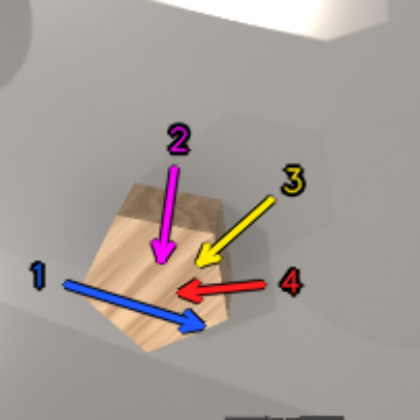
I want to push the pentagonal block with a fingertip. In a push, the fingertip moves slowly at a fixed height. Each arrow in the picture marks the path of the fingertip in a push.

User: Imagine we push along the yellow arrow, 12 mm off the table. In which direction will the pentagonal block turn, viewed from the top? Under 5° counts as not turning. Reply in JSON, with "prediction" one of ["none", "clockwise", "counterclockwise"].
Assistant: {"prediction": "clockwise"}
